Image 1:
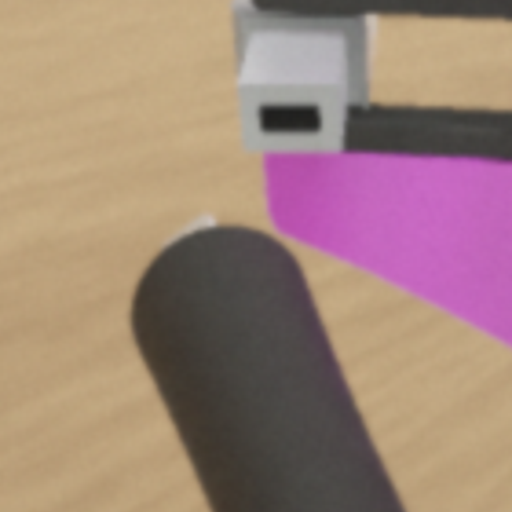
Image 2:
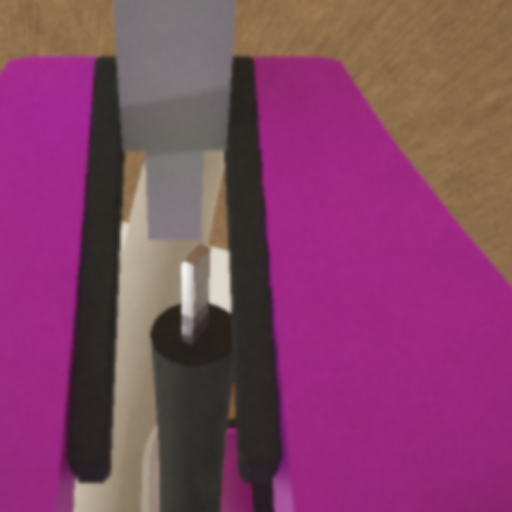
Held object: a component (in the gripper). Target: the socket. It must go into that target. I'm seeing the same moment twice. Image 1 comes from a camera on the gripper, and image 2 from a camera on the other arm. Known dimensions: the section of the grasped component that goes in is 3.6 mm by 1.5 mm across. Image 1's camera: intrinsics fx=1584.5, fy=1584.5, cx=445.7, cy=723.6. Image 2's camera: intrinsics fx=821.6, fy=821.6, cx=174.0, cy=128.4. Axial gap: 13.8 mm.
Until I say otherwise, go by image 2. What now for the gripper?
Tilt the component's back end 16° farther from the camera, pivoting on its tip. Twist it 30° clockwise, as seen from its back end. Shift the component 2.2 mm left and 5.4 mm closer to the camera. Then push it straight in.
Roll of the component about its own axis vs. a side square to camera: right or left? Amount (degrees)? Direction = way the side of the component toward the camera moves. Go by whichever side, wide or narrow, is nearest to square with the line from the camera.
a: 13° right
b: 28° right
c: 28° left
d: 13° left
c
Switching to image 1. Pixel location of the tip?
(189, 237)
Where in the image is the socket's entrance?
(289, 118)
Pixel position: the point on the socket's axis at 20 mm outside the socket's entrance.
(265, 242)
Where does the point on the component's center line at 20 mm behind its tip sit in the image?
(253, 386)
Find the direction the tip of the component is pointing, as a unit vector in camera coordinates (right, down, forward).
[-0.28, -0.61, 0.74]
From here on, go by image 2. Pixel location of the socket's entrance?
(174, 208)
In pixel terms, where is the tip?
(197, 254)
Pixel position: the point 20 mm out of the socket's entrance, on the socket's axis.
(174, 331)
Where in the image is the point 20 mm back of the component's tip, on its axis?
(193, 393)
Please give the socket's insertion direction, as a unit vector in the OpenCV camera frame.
[0.00, -0.71, -0.71]
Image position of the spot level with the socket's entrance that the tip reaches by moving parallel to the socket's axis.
(200, 163)
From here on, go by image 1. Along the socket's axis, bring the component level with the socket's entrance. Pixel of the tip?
(213, 153)
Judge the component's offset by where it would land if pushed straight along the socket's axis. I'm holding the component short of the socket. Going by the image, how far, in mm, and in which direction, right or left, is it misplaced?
4.4 mm, left
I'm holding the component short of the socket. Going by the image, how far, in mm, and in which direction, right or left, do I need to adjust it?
4.4 mm, right
